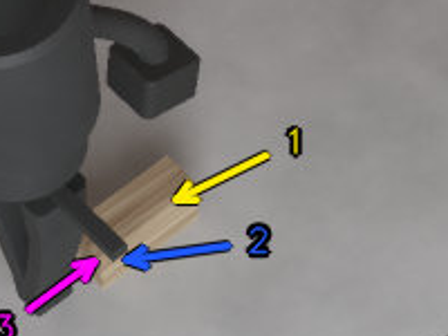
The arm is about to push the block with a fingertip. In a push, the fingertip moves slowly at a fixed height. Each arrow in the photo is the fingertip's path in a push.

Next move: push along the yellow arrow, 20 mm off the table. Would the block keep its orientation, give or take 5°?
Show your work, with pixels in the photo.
The push goes from [266, 155] to [176, 199].
In the photo, it goes mostly left.
The center of mass is at [135, 222].
The push's line passes through the center of mass.
Pushing left, through the center of mass, slides it with almost no turn.
Answer: Yes.
